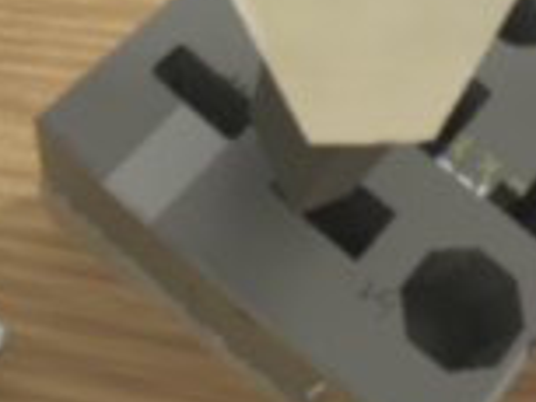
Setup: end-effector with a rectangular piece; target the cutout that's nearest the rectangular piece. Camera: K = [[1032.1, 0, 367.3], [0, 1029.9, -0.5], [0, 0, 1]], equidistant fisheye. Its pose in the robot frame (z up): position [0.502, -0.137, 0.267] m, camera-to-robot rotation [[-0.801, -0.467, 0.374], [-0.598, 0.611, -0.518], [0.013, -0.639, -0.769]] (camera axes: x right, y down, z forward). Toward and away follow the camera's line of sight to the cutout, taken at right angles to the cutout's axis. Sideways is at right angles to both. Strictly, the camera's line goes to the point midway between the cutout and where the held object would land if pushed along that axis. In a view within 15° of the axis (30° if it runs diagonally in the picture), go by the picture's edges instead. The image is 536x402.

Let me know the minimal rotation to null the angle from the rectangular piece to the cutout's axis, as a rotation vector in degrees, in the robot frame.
[9, 2, 3]
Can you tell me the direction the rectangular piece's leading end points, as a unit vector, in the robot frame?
[0.32, -0.16, -0.93]
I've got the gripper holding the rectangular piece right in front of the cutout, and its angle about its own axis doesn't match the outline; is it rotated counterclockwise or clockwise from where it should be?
It's rotated 26° clockwise from where it should be.
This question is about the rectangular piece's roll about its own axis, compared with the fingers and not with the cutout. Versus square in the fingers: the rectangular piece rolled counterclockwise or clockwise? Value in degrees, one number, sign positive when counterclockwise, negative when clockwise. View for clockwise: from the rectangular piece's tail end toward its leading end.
24
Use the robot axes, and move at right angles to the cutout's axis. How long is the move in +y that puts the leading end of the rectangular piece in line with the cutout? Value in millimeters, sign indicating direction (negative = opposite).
0
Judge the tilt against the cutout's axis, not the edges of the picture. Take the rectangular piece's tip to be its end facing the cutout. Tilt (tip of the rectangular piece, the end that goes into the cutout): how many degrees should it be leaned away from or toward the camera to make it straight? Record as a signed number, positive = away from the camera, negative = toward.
-9°
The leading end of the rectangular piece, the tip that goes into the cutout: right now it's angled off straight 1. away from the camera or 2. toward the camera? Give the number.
1
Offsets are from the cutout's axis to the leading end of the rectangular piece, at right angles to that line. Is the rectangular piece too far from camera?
Yes
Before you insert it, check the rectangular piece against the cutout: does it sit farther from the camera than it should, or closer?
Farther
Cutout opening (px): (332, 200)
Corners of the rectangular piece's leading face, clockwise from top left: (254, 118), (302, 99), (342, 191), (294, 210)
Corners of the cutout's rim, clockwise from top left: (309, 139), (398, 213), (356, 263), (266, 186)
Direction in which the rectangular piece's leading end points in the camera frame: [-0.17, 0.35, 0.92]
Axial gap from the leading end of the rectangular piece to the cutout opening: 8 mm
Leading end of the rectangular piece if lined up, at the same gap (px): (339, 190)
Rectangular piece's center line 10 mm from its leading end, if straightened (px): (306, 138)
